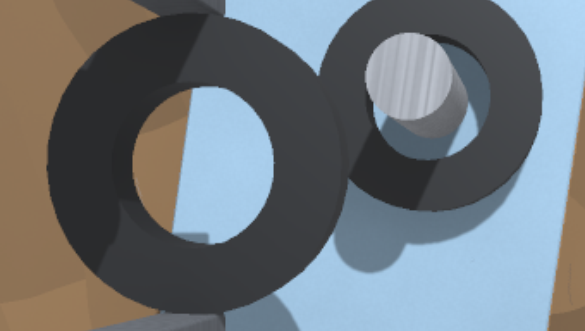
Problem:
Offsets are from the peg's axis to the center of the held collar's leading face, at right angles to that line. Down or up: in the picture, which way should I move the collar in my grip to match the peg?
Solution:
up
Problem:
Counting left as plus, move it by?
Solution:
-29.9 mm
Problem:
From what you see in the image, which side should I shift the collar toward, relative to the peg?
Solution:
The right
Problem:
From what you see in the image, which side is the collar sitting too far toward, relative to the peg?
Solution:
The left
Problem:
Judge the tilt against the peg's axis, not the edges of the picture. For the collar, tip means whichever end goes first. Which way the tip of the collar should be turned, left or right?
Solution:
It should be turned to the right.
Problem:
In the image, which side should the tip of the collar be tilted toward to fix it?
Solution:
Right
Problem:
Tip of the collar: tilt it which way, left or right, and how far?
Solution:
4° to the right
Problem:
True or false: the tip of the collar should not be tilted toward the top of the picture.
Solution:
True
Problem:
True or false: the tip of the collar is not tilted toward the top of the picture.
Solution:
False
